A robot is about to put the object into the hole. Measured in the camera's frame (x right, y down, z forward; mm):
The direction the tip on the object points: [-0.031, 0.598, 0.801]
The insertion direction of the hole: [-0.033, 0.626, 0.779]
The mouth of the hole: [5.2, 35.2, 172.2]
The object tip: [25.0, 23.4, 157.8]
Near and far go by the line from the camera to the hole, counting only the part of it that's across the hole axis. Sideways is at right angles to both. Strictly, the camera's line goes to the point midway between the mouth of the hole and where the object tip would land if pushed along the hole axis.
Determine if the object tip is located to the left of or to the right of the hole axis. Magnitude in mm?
18.5 mm right

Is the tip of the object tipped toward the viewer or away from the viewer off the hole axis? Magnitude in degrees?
2 degrees away

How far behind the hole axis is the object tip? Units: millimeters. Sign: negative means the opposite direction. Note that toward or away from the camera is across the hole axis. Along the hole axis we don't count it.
4.8
